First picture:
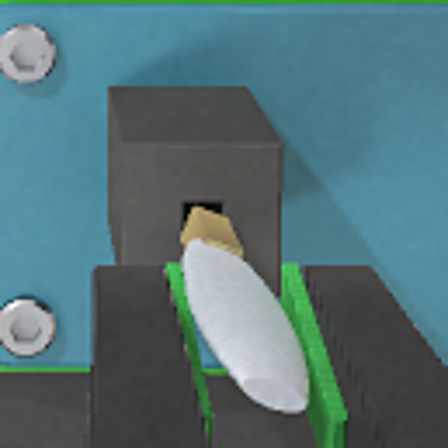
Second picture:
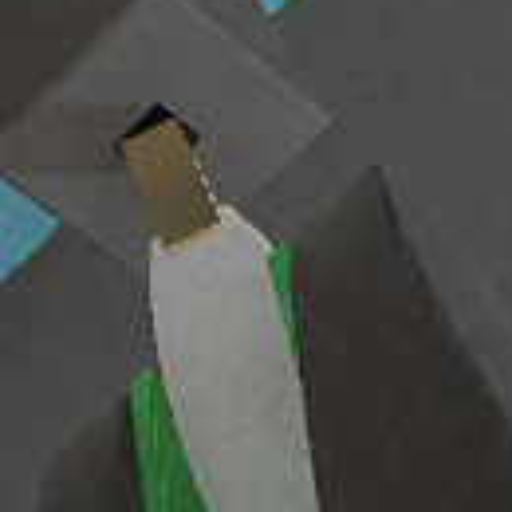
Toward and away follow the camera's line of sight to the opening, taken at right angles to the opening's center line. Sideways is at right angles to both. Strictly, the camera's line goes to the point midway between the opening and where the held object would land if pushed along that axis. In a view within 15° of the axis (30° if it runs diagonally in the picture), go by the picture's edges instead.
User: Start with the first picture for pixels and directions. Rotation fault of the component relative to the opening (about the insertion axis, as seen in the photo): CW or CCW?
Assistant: CW
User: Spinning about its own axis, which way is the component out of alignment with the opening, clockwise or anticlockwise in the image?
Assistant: It's out clockwise.
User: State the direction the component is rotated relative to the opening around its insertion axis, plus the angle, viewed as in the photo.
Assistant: clockwise, 22°
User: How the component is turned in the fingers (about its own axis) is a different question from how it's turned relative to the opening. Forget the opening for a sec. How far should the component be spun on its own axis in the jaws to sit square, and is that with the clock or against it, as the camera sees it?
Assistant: 22 degrees against the clock
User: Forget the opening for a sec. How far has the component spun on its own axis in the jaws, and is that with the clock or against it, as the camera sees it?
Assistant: 22 degrees with the clock
